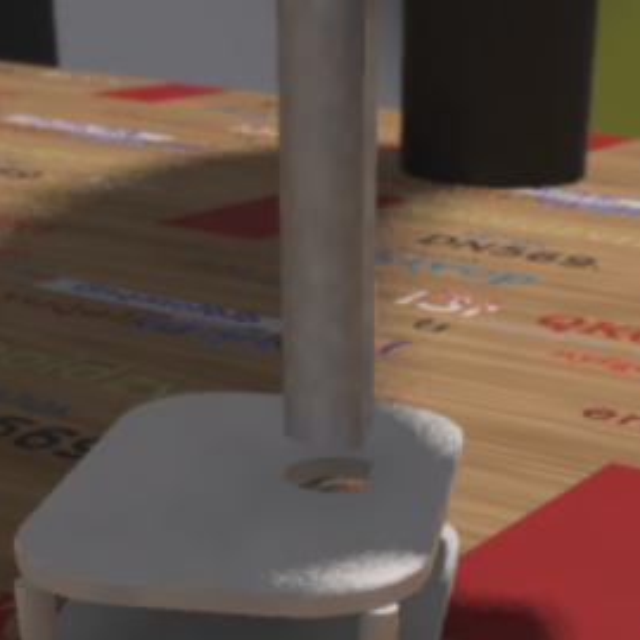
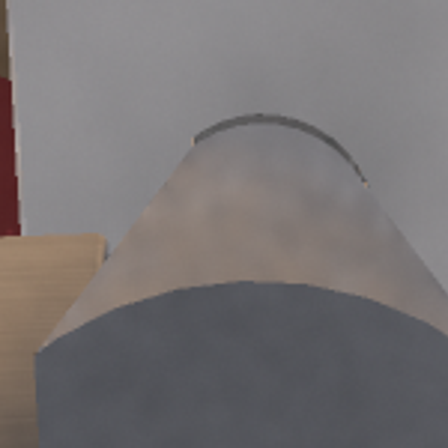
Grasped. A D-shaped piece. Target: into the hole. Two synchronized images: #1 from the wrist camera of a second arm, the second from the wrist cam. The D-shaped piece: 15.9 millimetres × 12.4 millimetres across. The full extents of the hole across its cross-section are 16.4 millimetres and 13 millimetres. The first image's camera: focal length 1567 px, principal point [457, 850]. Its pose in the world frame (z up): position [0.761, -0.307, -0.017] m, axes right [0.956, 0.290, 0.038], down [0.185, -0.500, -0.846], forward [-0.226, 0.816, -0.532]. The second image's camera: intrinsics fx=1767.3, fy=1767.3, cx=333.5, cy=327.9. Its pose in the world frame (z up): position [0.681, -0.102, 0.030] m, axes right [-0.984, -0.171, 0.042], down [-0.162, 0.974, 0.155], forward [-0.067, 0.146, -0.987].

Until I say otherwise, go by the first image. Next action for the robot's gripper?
It's lined up and straight, so guide it straight in.
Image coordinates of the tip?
[337, 431]
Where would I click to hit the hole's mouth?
[337, 474]
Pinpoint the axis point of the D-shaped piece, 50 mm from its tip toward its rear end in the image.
[337, 60]
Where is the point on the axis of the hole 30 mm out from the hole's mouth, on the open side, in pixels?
[336, 268]
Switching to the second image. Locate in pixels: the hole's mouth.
[262, 228]
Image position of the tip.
[262, 240]
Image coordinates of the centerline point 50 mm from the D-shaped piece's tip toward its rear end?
[260, 371]
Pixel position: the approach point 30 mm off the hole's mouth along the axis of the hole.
[263, 282]
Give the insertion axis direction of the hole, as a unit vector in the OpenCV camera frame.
[-0.04, -0.16, 0.99]
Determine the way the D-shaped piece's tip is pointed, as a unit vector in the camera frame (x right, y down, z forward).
[-0.04, -0.16, 0.99]
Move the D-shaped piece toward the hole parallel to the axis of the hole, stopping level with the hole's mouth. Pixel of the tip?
[262, 230]
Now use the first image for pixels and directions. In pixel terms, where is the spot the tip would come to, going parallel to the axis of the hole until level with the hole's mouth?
[337, 474]
